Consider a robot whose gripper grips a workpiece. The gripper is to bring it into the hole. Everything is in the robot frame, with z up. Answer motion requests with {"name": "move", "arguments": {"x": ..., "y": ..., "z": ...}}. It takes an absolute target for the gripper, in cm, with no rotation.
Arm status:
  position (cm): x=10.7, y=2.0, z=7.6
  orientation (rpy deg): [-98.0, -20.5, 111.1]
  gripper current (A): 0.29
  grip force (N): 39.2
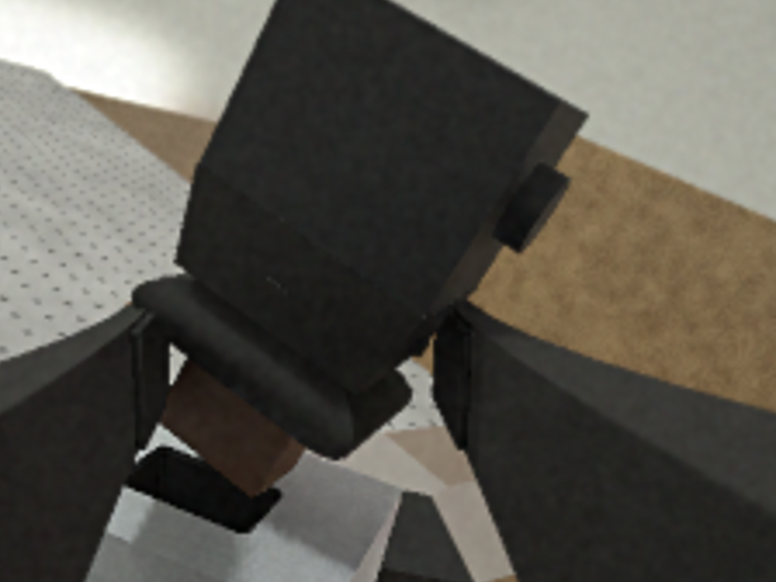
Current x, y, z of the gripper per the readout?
x=10.7, y=2.0, z=7.6
